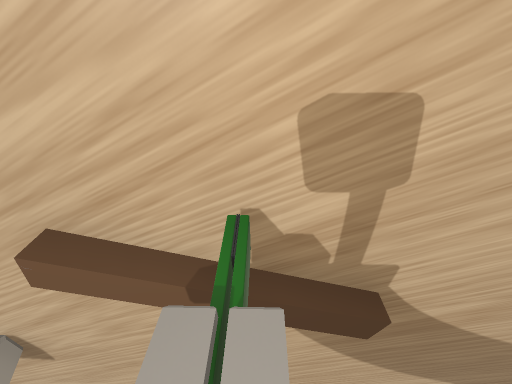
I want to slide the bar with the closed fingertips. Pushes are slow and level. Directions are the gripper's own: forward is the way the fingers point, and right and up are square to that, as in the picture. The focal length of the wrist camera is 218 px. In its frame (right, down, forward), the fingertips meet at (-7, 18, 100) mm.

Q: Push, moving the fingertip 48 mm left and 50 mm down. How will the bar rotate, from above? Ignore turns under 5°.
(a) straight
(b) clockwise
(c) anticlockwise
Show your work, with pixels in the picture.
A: The push goes from (239, 232) to (164, 290).
In the picture, it goes mostly left.
The center of mass is at (224, 290).
The push's line passes above the center of mass.
Pushing left, above the center of mass, turns it counterclockwise.
Answer: c

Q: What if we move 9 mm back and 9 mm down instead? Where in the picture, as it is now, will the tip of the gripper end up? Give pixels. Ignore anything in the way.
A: (239, 260)

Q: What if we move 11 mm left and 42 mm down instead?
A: (224, 283)

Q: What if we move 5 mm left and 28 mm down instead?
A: (233, 269)

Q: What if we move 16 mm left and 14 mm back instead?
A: (196, 257)
